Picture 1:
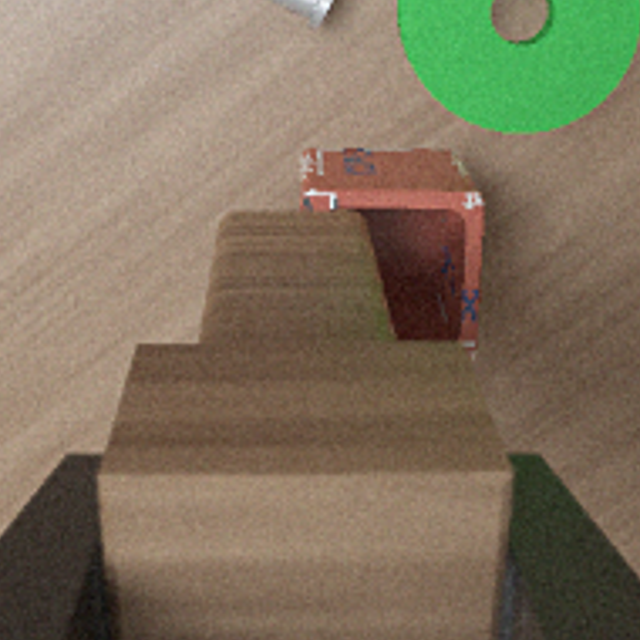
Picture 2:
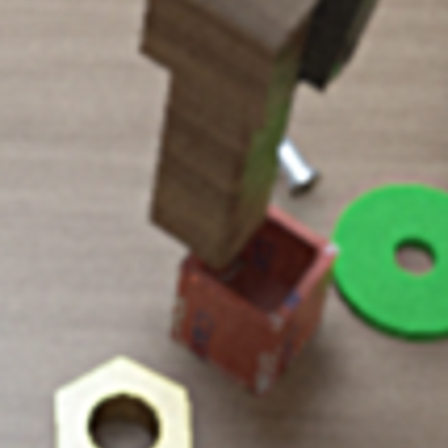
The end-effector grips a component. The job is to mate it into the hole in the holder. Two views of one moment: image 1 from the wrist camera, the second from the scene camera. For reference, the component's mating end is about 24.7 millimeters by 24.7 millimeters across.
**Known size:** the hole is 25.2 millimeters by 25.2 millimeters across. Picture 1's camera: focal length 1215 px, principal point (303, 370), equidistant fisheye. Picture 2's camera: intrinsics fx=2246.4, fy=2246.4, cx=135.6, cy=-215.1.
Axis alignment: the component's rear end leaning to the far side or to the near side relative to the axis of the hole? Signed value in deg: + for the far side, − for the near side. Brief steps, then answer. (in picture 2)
If it were straight, the component would be seen about 33° from end-on
It's seen about 32° from end-on
Its rear end leans 33 - 32 = 1° to the near side, so its leading end points to the far side
Answer: -1
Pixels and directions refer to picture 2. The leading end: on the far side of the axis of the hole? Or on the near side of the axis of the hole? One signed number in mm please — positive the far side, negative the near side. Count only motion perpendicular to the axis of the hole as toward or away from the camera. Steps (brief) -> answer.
Picture 2: leading end at (208, 213), hole at (259, 257)
Picture 1: leading end at (292, 280), hole at (391, 279)
Let g be the gap along the axis, d the offset away from picture 2's camera, and s the offset to the right in picture 2
s ≈ -14.8 mm
In picture 2 it looks 8.2 mm out along the axis: 0.53 g + 0.85 d + 0.02 s = 8.2
In picture 1 it looks -3.5 mm out along the axis: 0.31 g - 0.93 d - 0.21 s = -3.5
Solving: g = 3.0 mm, d = 8.1 mm
Answer: 8.1
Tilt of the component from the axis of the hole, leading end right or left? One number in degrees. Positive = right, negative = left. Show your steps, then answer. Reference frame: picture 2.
Leading end at (208, 213)
50 mm back along its center line: (229, 104)
If it were straight, that would be at (226, 102)
The difference has a component of 3.5 px right
At about 4.12 px/mm, that's 3.5 / 4.12 = 0.8 mm
Its rear end leans asin(0.8 / 50) = 1° that way, so its leading end points left
Answer: -1
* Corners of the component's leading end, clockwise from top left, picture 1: (221, 212), (363, 212), (361, 344), (224, 345)
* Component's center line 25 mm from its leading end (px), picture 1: (294, 331)
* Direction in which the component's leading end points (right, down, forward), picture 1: [-0.02, -0.38, 0.93]
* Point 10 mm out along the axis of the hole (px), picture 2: (263, 236)
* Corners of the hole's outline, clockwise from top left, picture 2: (246, 198), (326, 250), (272, 319), (190, 264)
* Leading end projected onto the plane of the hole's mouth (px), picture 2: (207, 220)
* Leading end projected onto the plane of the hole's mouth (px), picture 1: (292, 274)
